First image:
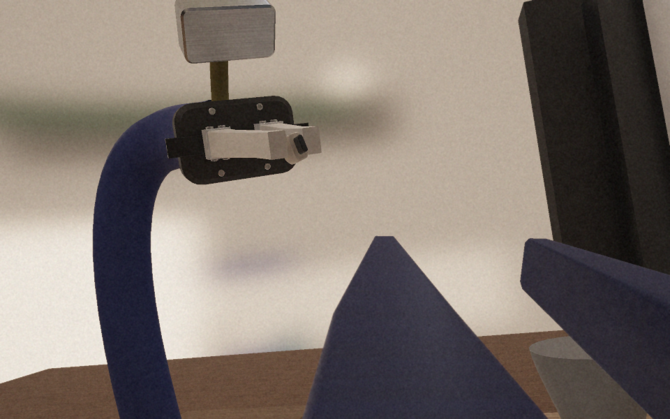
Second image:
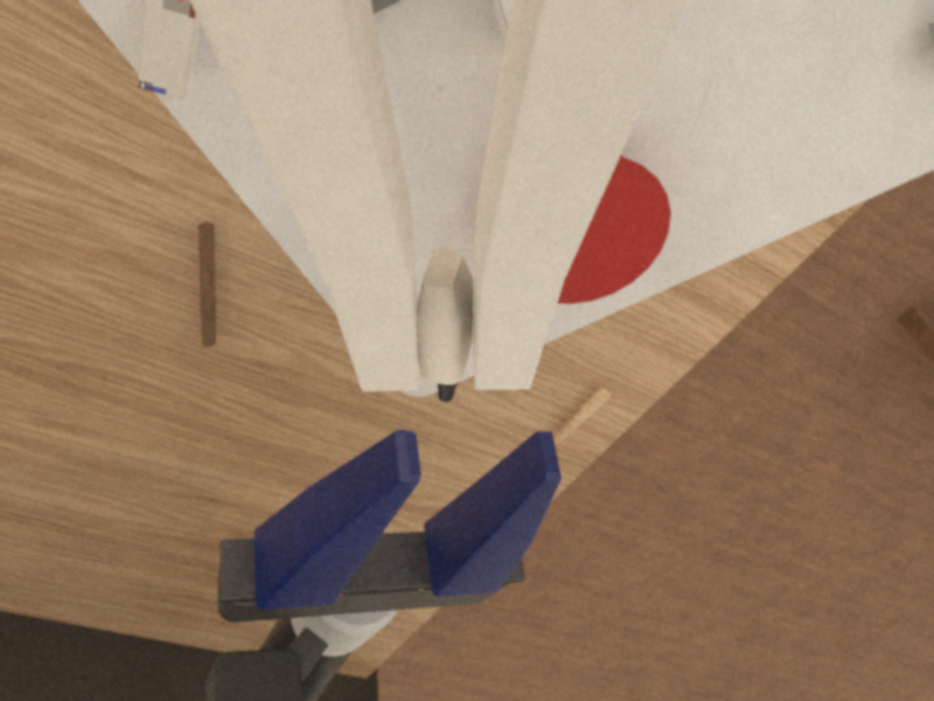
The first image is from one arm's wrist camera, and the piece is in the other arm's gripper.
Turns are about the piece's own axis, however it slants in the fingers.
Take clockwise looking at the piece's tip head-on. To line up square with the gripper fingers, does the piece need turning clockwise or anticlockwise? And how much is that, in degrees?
clockwise, 13°
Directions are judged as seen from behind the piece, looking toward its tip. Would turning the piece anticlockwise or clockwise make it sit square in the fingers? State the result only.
anticlockwise
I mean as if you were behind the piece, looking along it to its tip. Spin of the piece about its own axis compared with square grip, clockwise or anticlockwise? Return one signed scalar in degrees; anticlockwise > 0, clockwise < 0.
-13
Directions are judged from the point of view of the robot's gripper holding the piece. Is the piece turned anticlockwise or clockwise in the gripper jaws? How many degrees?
clockwise, 13°
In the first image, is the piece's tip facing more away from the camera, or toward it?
toward
